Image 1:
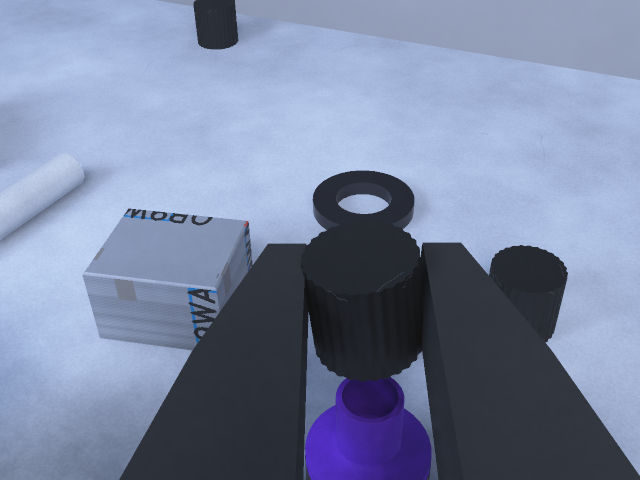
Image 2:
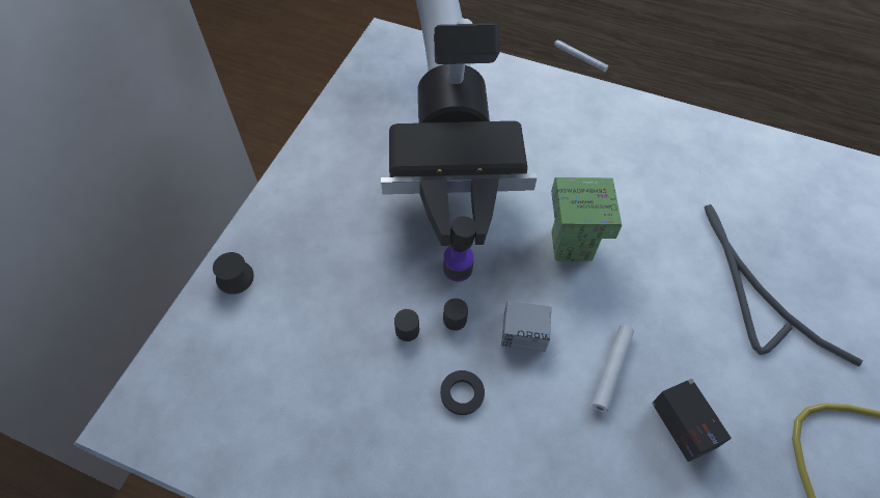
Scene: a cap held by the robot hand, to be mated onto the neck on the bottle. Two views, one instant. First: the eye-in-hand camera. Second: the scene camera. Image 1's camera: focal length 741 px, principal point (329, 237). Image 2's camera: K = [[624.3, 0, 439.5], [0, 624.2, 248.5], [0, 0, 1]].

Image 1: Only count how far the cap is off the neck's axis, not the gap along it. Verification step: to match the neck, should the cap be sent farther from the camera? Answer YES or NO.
NO
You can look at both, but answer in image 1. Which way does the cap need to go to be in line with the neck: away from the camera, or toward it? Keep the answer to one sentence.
It needs to go toward the camera.
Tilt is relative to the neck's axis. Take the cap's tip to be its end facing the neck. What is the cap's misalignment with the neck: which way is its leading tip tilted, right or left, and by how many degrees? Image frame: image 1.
Right, 6 degrees
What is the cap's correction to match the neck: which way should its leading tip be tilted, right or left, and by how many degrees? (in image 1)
Left, 6 degrees
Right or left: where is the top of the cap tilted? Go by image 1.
left
